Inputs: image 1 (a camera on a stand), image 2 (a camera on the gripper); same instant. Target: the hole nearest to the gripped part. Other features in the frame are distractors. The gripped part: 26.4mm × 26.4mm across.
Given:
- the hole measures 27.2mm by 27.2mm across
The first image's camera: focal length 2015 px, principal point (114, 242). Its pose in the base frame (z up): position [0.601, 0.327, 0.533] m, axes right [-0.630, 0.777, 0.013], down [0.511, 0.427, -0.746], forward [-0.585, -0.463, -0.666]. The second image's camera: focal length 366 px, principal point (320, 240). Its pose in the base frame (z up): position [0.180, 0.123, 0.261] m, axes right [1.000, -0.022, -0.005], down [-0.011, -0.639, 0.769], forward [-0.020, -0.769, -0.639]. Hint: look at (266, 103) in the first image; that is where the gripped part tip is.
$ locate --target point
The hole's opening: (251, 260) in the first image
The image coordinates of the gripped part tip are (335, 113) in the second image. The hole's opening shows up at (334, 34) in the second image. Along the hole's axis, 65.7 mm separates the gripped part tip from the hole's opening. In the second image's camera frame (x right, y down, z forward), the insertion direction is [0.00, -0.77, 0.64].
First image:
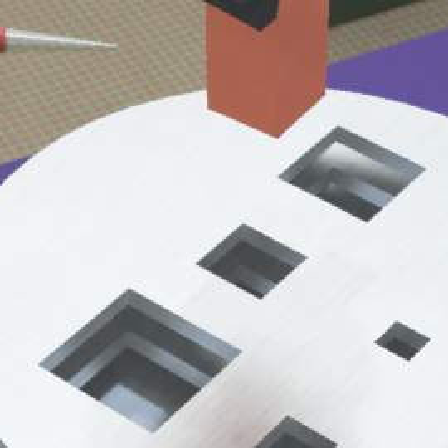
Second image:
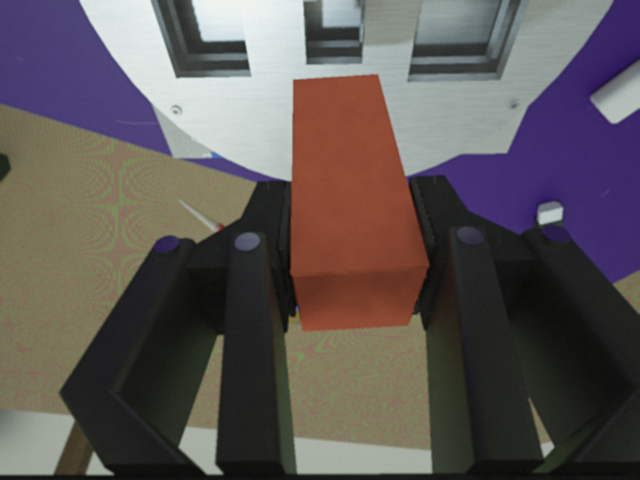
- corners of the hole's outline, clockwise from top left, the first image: (194, 264), (243, 222), (308, 257), (260, 300)
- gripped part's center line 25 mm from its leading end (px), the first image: (267, 38)
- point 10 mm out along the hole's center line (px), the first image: (253, 238)
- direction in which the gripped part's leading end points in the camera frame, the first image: [0.04, 0.74, 0.67]
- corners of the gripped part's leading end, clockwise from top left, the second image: (294, 79), (376, 74), (370, 142), (301, 146)
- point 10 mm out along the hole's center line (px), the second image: (334, 43)
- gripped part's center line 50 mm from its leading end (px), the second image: (348, 228)
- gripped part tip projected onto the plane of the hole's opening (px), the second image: (332, 33)
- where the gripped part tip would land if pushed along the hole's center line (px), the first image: (254, 259)
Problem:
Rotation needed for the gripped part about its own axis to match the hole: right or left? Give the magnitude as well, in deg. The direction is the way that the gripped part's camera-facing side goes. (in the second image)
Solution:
right, 1 degree
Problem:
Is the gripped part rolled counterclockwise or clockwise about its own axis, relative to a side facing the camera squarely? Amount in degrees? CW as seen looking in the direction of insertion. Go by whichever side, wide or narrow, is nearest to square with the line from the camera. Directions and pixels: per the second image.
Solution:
clockwise, 5 degrees
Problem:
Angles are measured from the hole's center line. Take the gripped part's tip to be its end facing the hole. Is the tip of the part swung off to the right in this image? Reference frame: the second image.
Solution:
No.
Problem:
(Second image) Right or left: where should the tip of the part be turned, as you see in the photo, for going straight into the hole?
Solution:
right
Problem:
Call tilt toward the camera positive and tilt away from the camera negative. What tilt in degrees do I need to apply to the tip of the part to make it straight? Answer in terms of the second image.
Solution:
-2°
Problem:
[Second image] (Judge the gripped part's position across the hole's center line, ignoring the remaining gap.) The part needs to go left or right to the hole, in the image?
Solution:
Right
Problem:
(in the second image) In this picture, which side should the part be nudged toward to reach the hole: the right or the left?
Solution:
It should be nudged toward the right.
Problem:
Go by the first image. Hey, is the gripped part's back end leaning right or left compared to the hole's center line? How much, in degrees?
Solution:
left, 3 degrees
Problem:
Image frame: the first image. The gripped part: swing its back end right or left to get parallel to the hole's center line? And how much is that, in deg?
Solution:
right, 3 degrees
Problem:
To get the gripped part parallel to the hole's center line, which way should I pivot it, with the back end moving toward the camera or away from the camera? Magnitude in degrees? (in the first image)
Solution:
away, 1 degree
